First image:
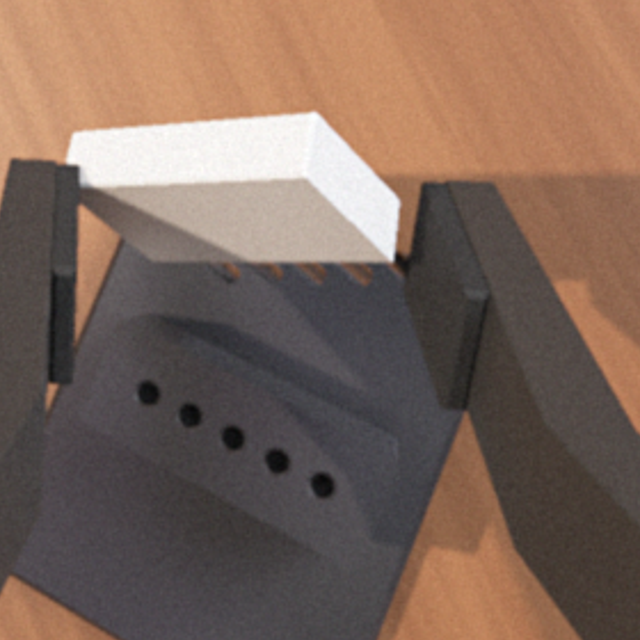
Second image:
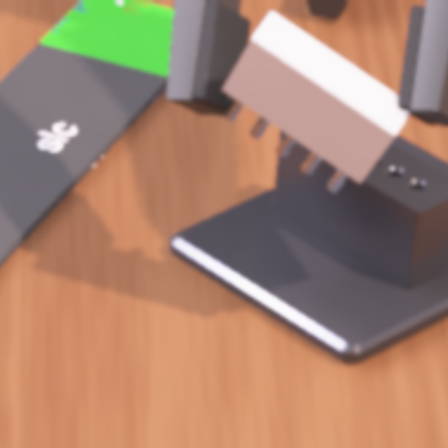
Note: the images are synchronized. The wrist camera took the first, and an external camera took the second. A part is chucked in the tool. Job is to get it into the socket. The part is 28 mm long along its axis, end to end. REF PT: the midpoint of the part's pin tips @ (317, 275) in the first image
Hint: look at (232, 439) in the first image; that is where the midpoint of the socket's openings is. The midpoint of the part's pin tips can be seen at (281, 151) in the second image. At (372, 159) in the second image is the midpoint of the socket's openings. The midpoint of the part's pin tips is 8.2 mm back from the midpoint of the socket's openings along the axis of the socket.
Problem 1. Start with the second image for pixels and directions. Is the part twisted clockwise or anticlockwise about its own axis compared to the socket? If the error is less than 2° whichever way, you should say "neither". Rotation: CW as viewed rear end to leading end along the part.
Anticlockwise

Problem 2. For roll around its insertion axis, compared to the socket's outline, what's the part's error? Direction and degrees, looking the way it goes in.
Counterclockwise 20°

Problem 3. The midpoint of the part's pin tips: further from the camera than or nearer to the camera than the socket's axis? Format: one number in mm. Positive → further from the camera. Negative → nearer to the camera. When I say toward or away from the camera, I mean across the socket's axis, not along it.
-14

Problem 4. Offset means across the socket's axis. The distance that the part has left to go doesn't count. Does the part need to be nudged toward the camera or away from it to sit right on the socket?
Away from it

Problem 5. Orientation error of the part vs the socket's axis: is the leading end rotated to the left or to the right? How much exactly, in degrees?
Left, 14°

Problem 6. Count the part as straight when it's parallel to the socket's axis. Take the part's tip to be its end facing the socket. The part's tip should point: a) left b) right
b

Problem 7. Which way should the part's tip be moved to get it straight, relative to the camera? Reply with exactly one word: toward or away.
toward

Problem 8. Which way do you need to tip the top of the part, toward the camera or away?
away
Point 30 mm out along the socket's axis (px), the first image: (192, 489)
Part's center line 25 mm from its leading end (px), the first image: (193, 165)
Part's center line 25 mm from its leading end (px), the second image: (328, 80)
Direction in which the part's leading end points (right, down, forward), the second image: [-0.15, 0.29, 0.94]
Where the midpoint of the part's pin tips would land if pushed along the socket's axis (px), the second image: (277, 194)
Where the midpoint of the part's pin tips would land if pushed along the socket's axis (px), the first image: (321, 273)
